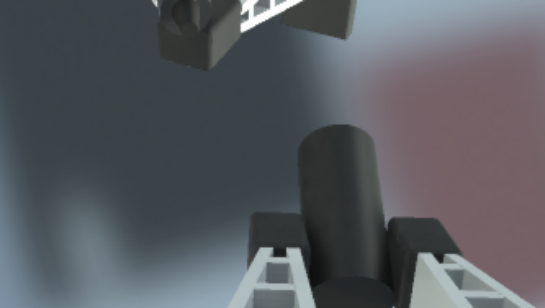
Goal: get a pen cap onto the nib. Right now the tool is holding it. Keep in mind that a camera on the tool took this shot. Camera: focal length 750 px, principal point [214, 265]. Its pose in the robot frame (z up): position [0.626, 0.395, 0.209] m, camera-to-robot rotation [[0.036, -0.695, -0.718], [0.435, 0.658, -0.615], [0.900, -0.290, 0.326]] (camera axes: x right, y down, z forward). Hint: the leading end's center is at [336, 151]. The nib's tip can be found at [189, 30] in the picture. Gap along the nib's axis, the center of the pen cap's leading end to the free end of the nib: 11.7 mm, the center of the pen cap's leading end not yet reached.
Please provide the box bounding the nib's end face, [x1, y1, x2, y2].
[180, 22, 198, 38]
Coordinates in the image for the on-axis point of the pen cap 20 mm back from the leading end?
[343, 233]
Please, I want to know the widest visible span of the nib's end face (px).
18
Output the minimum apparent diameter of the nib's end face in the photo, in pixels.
16
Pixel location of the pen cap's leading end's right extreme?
[375, 144]
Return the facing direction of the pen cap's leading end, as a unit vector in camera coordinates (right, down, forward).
[0.03, -0.80, 0.59]
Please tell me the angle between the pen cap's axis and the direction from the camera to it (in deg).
45
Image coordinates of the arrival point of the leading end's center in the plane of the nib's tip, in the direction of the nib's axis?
[322, 116]
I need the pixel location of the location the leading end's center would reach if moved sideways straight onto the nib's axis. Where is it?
[196, 65]
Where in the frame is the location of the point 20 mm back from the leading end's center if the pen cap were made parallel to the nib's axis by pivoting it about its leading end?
[363, 222]
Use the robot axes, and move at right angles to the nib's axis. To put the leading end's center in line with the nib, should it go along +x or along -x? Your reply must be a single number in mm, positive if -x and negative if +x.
-20
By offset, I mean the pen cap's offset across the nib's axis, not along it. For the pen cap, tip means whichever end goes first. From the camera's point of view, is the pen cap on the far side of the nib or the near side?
The far side
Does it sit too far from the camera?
Yes.
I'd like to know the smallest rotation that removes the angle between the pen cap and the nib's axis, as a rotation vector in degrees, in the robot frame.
[9, -2, -7]
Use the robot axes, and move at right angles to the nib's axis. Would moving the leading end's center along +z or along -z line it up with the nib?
-z
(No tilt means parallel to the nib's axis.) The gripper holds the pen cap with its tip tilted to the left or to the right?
The tip is tilted to the right.
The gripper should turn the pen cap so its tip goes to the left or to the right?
So the tip goes to the left.
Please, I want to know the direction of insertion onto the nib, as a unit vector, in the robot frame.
[0.00, -0.95, 0.32]
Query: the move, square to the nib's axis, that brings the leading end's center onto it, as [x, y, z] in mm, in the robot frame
[19.7, -8.7, -25.8]
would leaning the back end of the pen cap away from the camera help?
no
